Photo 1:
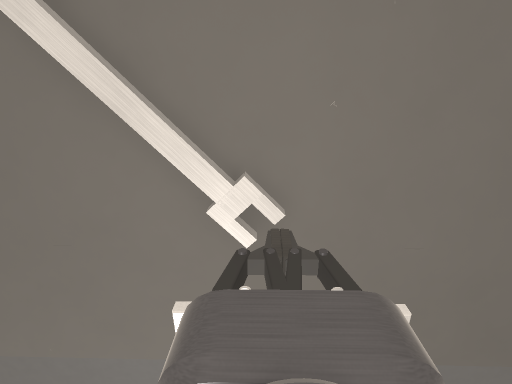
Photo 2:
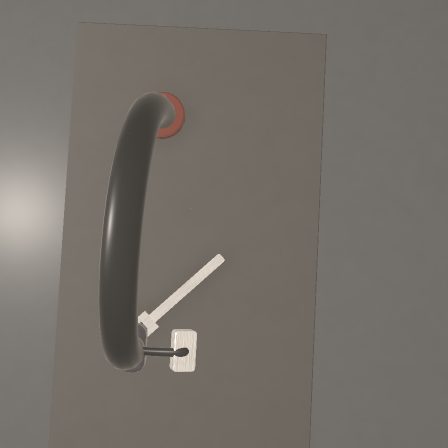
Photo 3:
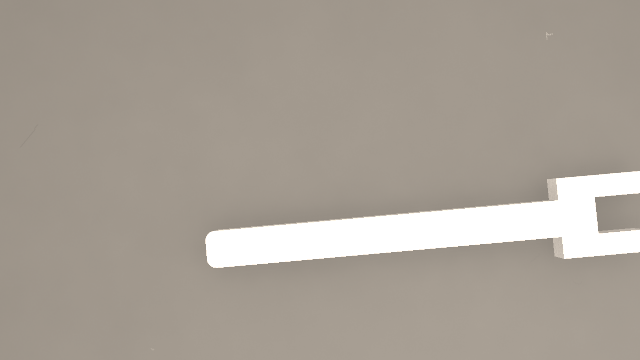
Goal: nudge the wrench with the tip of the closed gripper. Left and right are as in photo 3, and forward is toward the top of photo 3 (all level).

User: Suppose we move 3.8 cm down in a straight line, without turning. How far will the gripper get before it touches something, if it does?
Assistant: About 3.1 cm
